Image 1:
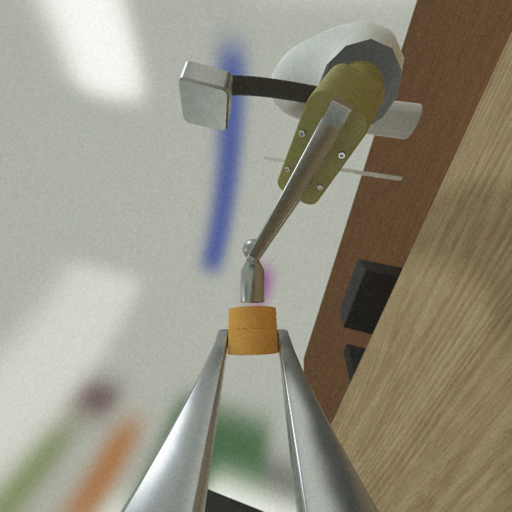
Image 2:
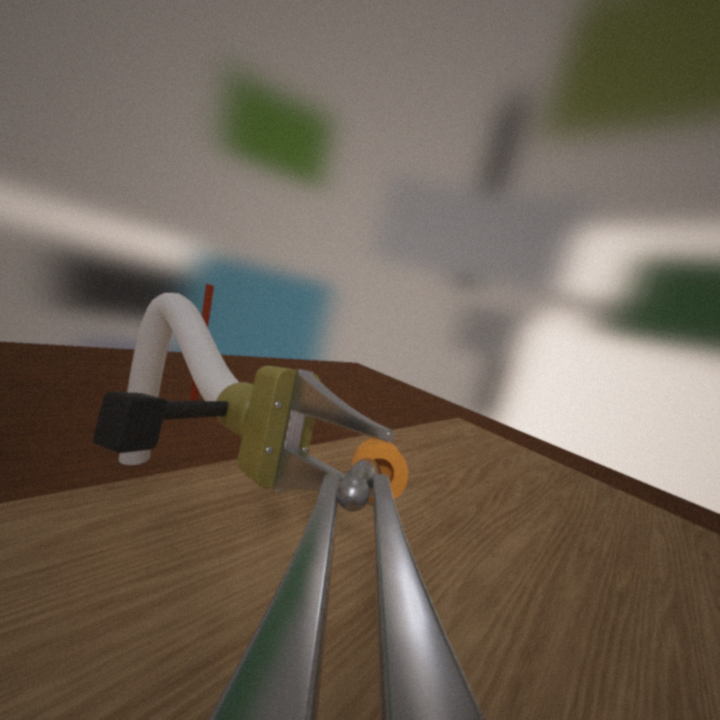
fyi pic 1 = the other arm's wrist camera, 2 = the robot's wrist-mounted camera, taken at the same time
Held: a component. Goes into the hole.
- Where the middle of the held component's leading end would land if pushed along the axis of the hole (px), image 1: (252, 307)

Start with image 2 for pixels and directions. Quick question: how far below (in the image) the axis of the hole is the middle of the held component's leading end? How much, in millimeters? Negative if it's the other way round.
-1.0

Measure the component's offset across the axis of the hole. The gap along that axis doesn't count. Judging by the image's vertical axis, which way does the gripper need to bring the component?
Down
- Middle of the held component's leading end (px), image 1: (252, 302)

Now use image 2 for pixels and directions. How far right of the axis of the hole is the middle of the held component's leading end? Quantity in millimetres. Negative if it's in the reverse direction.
-6.3

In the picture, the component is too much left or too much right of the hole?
Too much left
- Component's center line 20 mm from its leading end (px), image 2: (358, 484)
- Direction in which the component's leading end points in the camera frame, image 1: [-0.01, 0.98, -0.18]
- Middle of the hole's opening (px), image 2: (379, 473)
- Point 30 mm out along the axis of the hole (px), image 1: (251, 262)
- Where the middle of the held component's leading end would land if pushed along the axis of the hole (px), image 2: (366, 471)

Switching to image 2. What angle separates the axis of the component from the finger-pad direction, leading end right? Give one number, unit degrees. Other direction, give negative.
11
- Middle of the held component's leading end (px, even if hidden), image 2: (367, 472)
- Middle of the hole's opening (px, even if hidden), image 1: (252, 309)
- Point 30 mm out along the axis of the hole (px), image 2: (384, 492)

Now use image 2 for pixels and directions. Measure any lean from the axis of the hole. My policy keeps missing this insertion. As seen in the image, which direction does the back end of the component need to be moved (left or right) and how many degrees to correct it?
Right, 11 degrees

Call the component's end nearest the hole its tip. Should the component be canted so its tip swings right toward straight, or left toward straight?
Left
